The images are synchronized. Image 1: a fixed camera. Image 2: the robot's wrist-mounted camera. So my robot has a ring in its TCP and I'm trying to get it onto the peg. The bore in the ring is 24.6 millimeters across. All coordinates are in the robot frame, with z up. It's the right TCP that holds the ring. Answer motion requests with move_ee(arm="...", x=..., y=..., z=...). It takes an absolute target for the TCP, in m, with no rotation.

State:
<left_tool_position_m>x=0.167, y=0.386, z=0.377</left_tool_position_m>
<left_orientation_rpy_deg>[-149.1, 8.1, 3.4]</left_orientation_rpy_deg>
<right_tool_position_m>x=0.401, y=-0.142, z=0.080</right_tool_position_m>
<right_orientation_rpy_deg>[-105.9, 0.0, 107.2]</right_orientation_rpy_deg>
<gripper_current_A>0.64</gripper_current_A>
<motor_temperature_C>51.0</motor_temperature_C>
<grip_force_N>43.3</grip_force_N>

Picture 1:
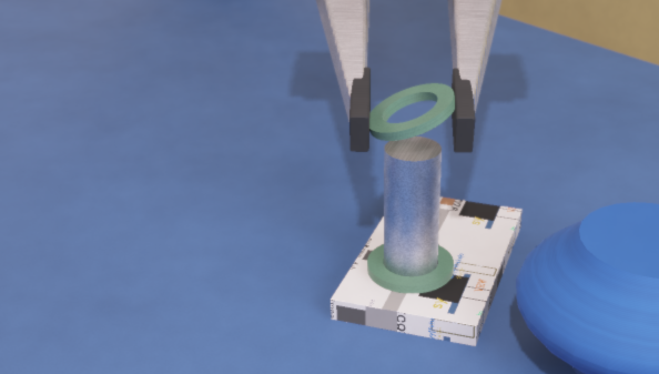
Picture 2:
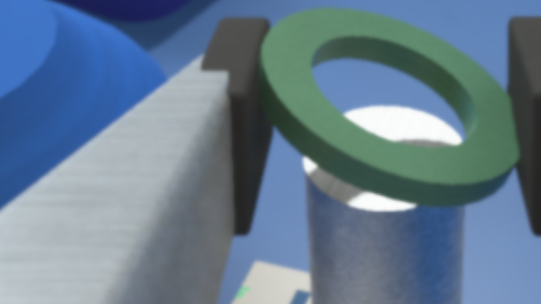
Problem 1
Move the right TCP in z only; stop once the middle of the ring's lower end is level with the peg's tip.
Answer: move_ee(arm="right", x=0.401, y=-0.142, z=0.068)
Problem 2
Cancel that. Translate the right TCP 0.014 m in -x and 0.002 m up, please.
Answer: move_ee(arm="right", x=0.387, y=-0.142, z=0.082)
